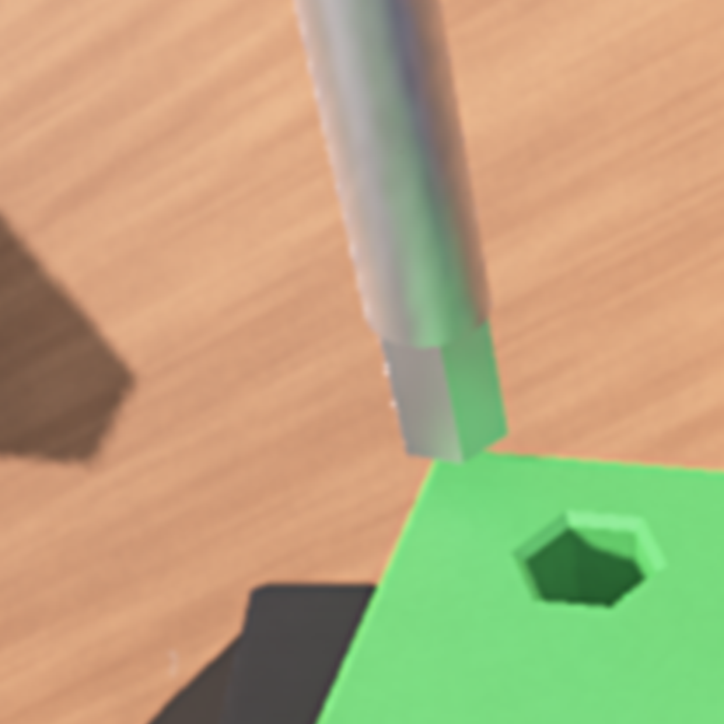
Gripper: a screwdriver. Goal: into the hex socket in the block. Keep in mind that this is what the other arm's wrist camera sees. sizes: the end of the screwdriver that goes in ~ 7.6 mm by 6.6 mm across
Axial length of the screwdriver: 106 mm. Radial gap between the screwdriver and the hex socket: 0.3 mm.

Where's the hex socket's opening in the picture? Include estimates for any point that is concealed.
(589, 558)

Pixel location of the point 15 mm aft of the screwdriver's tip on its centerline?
(416, 240)

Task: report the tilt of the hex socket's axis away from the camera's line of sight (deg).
48.8

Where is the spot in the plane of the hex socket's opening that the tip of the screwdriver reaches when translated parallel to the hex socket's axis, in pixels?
(458, 455)

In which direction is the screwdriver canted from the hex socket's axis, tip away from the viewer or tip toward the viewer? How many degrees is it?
2.9° away

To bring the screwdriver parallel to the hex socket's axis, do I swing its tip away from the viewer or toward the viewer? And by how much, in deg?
2.9° toward

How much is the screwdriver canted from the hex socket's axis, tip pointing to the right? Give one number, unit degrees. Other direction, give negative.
0.8

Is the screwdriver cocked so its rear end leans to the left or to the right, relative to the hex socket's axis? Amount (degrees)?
0.8° left

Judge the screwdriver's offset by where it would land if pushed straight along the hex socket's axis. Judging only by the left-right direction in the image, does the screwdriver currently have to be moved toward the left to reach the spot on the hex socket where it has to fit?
No

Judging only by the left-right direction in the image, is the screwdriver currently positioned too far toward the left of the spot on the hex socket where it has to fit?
Yes

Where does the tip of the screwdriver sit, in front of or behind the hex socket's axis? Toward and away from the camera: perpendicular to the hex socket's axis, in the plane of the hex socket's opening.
Behind

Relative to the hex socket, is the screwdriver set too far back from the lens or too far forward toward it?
Too far back from the lens, 12 mm.

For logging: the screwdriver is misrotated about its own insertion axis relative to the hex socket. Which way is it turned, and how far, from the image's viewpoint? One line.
clockwise 5.5 degrees

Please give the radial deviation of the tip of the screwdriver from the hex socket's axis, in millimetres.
14

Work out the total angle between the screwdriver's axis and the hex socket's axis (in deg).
3.0
